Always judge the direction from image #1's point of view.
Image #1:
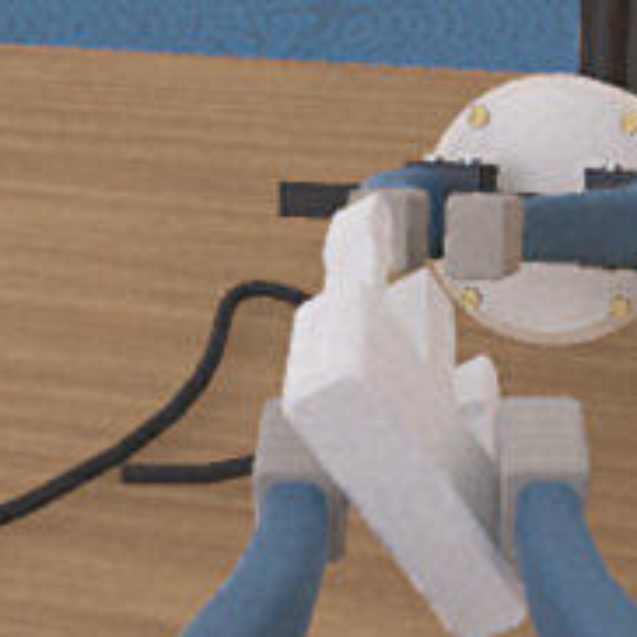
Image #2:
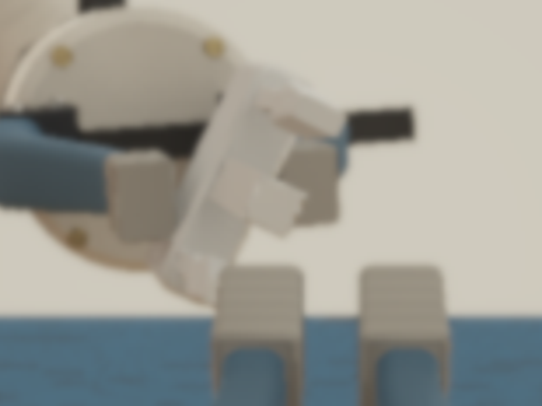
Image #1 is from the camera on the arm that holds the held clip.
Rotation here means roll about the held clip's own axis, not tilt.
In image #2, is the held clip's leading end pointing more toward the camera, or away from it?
toward
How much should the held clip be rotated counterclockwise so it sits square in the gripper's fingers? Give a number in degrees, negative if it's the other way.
-30
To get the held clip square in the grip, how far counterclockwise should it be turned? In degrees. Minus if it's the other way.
-30
